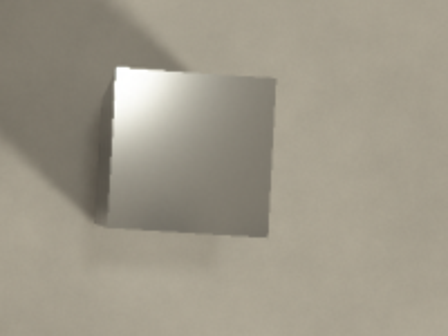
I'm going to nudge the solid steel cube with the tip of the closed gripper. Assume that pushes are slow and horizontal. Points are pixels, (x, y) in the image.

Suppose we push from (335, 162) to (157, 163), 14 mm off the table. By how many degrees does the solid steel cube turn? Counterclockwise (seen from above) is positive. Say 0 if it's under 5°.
0

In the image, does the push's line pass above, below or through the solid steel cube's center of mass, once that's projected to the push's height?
Through it

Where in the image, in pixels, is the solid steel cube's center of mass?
(174, 159)

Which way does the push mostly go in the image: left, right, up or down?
left
